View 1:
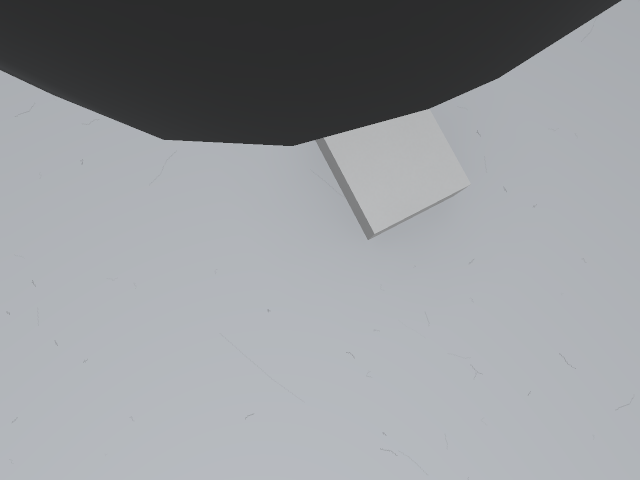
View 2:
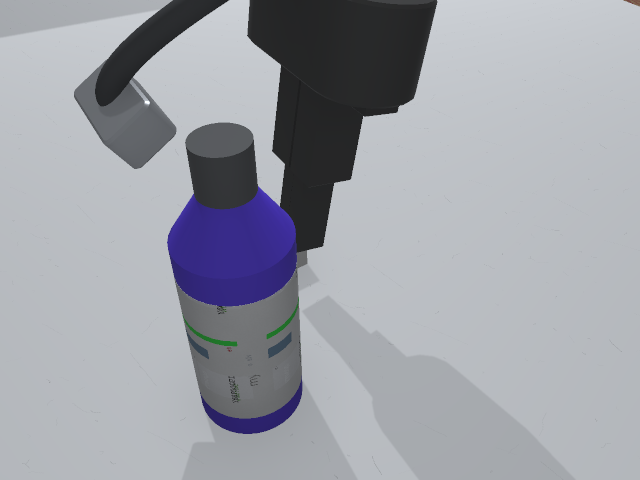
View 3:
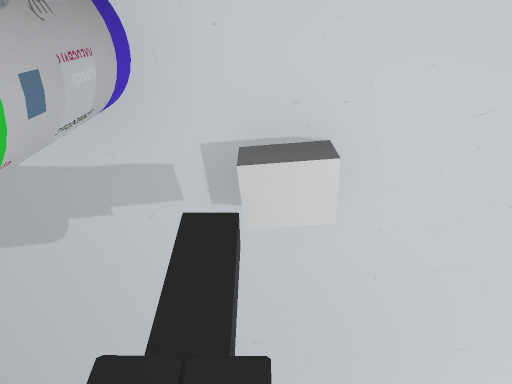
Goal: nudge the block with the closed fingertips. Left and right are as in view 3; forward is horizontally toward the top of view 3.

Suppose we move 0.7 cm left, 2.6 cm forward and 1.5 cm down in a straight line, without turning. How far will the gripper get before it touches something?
All the way
